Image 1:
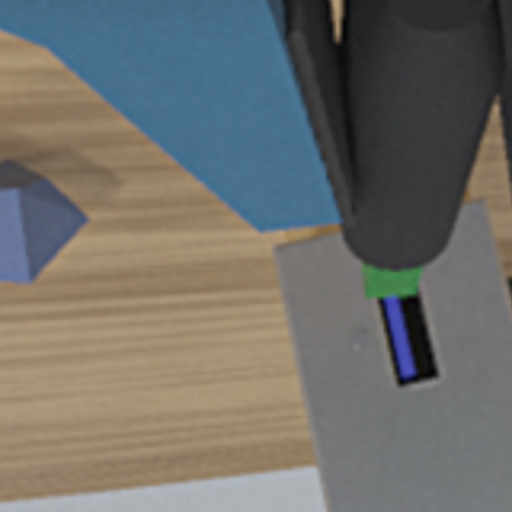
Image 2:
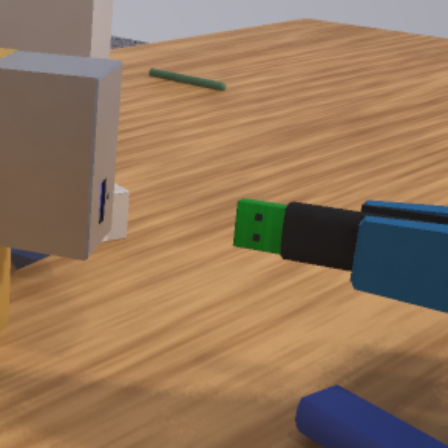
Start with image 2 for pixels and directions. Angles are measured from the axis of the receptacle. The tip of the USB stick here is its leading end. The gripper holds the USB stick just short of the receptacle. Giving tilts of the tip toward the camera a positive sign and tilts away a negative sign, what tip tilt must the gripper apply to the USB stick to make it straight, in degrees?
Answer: +7°
